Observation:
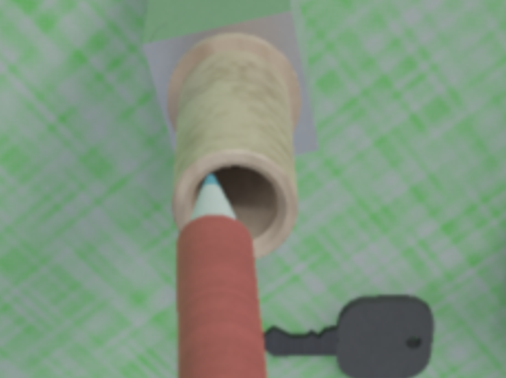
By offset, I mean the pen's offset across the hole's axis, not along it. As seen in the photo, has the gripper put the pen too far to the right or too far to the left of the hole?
It has put it too far to the left.
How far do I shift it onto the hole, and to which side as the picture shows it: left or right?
3.6 mm to the right
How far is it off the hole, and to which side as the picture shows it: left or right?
3.6 mm to the left
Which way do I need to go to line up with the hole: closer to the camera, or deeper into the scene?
Deeper into the scene.
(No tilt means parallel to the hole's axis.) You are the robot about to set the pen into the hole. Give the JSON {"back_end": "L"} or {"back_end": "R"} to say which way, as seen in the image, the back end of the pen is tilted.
{"back_end": "R"}
